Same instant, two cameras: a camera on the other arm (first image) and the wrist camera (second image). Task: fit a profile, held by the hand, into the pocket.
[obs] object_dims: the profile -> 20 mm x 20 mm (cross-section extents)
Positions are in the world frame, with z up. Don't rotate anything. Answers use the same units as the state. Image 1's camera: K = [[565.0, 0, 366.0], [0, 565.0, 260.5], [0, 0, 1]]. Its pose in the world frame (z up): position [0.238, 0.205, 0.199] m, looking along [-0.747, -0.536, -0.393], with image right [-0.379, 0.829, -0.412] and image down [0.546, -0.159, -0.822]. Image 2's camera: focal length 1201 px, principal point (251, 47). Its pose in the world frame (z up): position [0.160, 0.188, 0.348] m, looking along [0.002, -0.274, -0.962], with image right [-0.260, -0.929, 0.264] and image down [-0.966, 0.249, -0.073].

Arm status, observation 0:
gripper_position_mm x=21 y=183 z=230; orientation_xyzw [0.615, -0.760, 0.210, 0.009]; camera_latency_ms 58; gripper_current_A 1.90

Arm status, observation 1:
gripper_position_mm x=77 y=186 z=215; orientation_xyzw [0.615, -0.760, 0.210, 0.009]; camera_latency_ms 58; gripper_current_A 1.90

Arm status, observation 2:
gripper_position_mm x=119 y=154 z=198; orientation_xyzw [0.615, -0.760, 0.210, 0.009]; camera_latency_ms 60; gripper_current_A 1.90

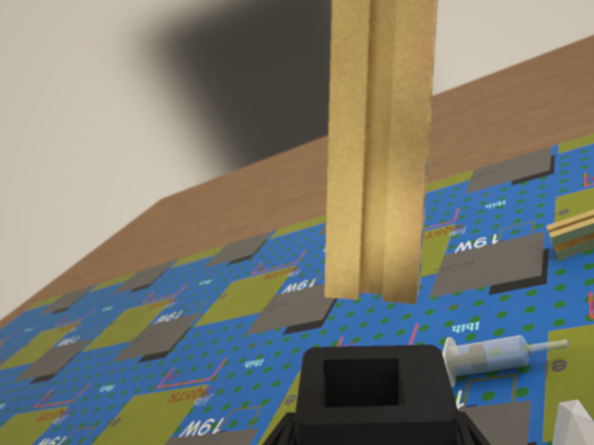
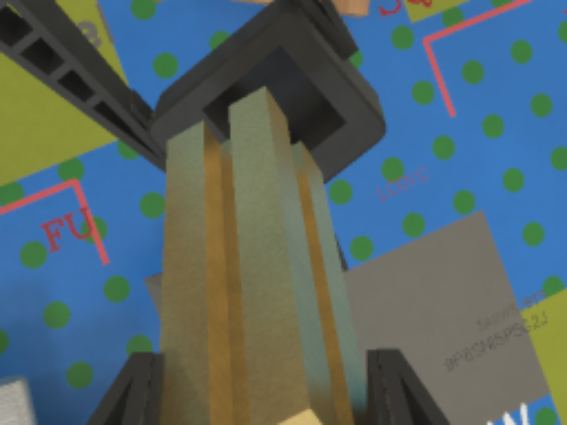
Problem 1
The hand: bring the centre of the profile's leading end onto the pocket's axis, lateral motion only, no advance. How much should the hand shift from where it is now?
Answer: x=-2 y=-4 z=1

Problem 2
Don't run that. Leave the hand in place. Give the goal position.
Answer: x=119 y=154 z=198

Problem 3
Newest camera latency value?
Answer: 60 ms

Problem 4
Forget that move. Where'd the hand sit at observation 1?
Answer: x=77 y=186 z=215
